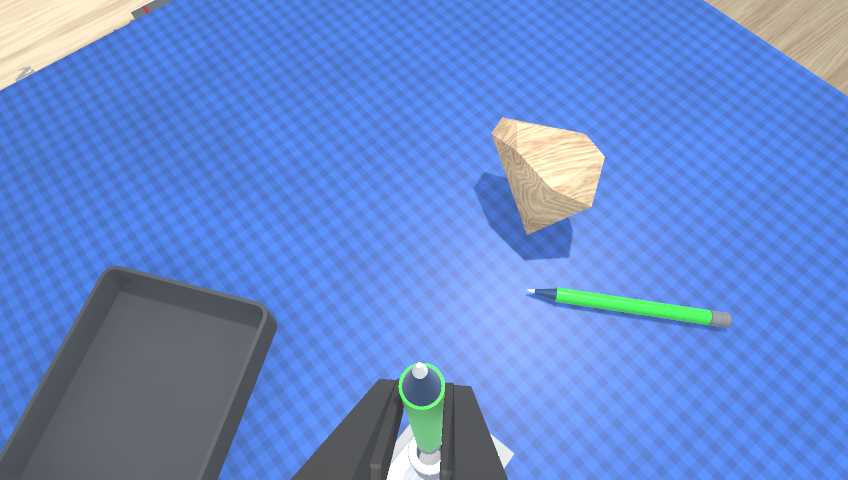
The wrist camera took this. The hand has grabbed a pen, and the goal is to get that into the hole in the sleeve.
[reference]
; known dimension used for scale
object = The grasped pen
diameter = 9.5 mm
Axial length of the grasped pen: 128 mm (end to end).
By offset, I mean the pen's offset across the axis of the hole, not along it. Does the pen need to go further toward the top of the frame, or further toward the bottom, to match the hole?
Further toward the bottom
